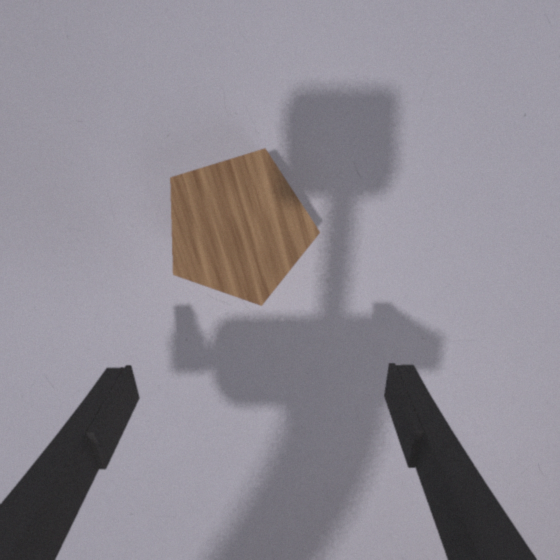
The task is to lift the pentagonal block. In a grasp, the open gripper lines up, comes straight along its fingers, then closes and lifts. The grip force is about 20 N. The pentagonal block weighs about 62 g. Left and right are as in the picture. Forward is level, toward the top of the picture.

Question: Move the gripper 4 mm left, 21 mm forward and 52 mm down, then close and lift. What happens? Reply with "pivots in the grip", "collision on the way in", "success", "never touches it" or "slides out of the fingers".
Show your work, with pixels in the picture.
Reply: Open fingertips: (164, 296) and (352, 294)
Their height above the table: 12 mm
Way in: clear.
The fingers overlap it by 20 mm from their tips.
They meet a corner or a slope.
That's too steep for friction to hold.
Answer: slides out of the fingers
